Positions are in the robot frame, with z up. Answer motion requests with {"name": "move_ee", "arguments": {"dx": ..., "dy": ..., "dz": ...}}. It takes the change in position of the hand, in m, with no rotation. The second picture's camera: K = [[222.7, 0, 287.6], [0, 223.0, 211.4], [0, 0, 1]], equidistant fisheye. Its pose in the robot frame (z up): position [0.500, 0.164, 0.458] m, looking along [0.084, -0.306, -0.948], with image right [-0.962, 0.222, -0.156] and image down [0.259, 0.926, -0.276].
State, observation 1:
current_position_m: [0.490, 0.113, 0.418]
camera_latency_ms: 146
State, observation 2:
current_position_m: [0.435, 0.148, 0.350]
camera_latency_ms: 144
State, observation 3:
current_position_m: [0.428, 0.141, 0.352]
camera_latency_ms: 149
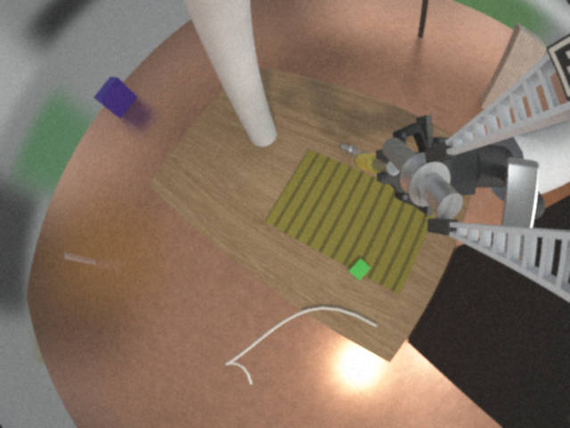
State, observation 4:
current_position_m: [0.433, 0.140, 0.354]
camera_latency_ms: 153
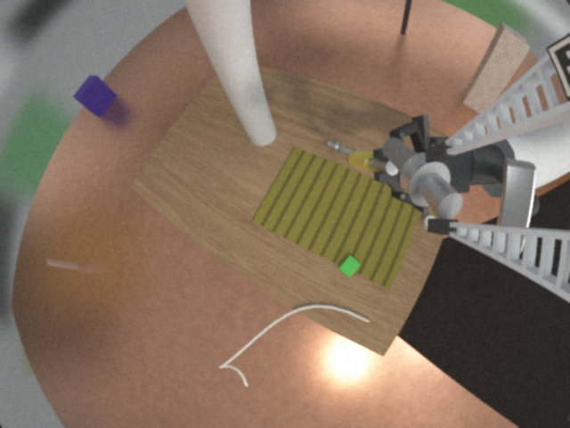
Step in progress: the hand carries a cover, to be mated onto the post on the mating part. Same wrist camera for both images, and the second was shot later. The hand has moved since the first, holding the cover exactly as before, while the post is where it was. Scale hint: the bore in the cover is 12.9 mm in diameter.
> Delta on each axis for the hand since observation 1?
[-0.057, 0.027, -0.064]
